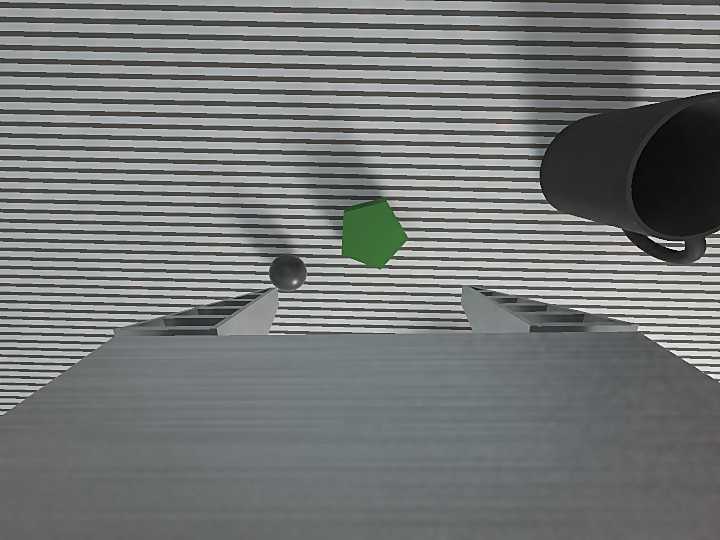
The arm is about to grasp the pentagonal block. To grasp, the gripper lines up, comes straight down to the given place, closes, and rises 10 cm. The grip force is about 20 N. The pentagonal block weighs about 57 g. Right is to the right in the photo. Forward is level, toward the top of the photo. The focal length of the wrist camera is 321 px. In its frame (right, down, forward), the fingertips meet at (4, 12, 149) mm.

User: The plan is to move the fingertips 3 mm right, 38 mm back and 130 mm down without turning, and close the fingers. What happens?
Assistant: The fingers miss it, and close on air.
